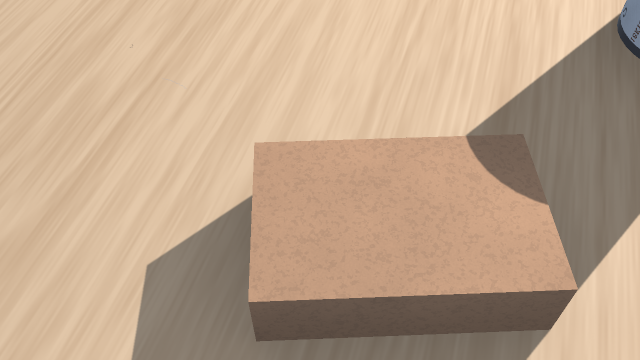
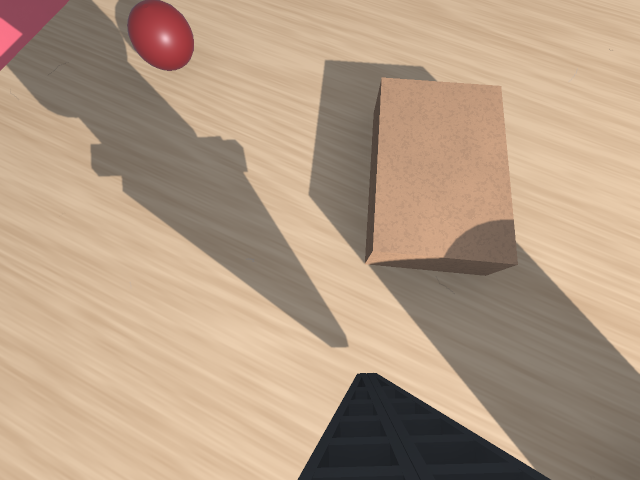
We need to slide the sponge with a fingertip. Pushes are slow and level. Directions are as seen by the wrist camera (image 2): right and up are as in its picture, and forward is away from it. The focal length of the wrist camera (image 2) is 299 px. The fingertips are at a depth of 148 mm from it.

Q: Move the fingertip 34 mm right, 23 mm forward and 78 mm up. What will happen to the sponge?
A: It slides along with almost no turn.

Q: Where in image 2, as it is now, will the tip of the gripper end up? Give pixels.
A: (419, 223)

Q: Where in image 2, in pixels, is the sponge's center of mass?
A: (432, 175)

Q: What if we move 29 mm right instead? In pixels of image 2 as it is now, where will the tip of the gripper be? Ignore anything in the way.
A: (424, 377)

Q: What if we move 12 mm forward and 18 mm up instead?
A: (363, 334)

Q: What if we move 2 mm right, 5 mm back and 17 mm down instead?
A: (371, 418)

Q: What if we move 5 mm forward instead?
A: (365, 373)

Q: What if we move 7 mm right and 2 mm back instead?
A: (381, 379)

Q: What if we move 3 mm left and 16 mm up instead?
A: (361, 344)

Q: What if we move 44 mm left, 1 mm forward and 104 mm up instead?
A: (278, 167)
